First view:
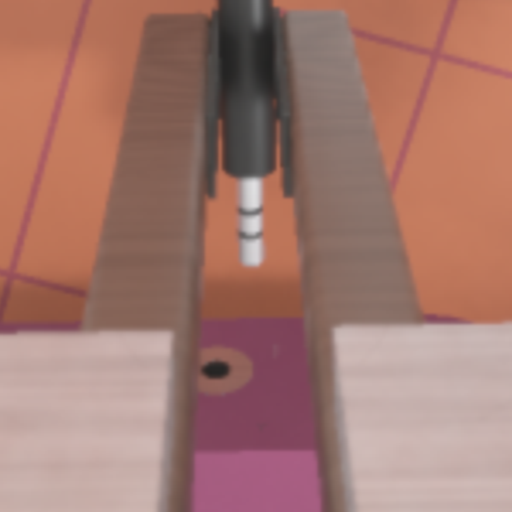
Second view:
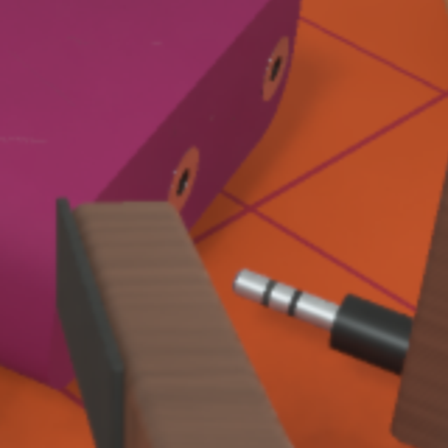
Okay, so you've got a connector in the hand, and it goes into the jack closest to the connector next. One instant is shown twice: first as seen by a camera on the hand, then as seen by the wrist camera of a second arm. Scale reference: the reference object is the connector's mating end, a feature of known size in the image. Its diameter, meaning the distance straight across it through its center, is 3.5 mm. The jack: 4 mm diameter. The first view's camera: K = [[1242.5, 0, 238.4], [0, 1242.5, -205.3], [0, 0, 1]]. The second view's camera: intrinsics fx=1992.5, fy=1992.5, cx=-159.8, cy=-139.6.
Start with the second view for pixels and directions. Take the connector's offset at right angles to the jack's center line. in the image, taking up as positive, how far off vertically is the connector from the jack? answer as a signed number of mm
-9 mm
